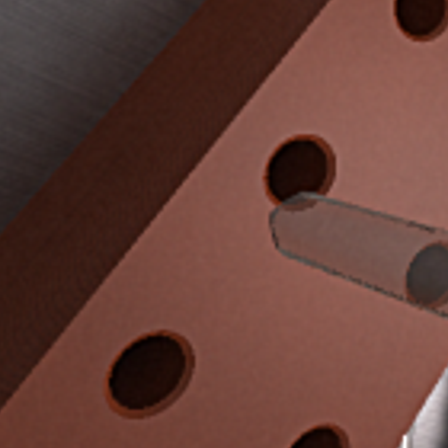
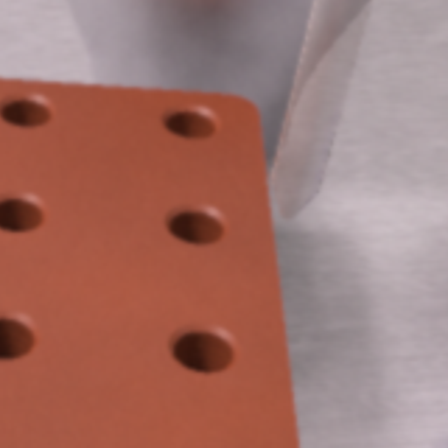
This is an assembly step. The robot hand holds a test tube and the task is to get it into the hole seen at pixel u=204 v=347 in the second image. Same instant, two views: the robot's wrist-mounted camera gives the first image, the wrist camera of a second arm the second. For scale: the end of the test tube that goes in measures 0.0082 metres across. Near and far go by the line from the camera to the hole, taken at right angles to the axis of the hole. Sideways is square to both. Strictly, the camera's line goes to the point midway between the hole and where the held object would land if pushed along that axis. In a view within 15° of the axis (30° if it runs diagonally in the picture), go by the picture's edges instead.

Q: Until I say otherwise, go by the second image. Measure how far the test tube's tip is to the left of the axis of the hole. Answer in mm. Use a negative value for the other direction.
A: -10
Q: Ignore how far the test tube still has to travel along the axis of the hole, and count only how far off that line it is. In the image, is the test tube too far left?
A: No
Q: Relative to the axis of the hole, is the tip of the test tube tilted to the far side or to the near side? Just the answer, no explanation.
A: Far side
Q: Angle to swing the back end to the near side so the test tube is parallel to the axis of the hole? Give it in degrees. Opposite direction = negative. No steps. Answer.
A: -3
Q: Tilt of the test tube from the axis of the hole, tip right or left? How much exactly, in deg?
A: Left, 3°
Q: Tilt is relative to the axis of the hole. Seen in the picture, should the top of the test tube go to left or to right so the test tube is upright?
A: left
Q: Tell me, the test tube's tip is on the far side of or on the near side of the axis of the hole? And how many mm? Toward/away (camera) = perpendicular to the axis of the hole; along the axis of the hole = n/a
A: Far side, 11 mm
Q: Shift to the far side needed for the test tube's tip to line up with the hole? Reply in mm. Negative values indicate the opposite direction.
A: -11
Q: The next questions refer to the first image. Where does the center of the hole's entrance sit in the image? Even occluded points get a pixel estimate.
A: (300, 172)
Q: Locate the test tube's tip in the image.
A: (275, 216)
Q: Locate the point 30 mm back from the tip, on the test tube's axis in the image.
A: (404, 259)
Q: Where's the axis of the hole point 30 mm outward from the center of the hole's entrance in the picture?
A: (405, 215)
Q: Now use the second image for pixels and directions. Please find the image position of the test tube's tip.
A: (287, 216)
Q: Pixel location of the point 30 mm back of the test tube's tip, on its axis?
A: (325, 69)
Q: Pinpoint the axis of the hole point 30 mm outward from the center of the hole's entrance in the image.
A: (226, 208)
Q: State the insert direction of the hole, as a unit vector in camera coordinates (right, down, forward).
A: [-0.07, 0.77, 0.63]
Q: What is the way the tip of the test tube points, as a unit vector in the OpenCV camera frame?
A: [-0.10, 0.73, 0.68]
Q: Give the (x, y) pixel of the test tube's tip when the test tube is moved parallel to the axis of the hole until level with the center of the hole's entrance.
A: (267, 316)
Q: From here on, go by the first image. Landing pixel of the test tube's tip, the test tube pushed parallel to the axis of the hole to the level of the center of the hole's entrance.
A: (207, 182)
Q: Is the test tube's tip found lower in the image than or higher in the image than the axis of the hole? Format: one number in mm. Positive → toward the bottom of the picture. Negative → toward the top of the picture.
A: 7
